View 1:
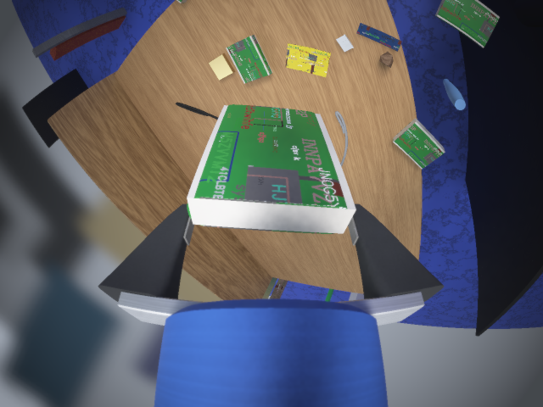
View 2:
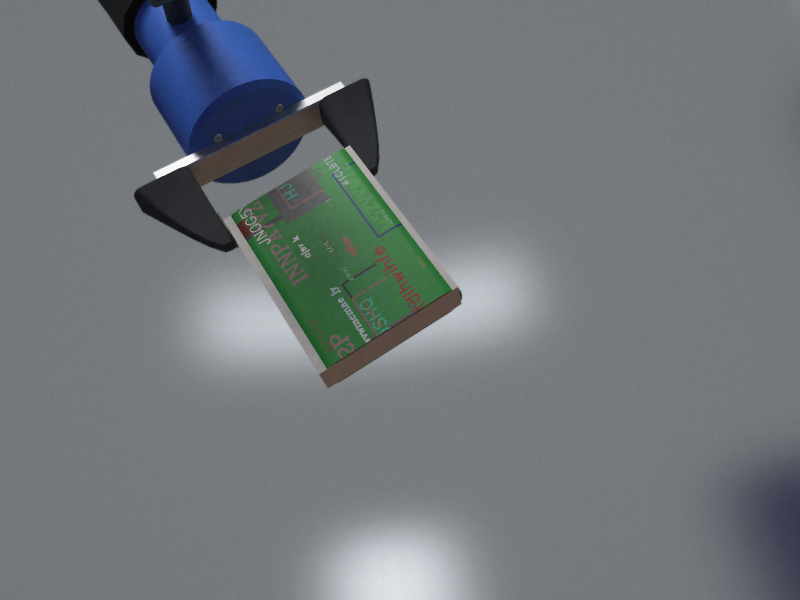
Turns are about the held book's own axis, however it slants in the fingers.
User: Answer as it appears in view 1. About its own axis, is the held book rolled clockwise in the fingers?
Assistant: Yes
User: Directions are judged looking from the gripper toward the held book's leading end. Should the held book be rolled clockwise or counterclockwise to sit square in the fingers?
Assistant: Counterclockwise
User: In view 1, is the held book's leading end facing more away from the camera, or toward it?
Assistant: Away
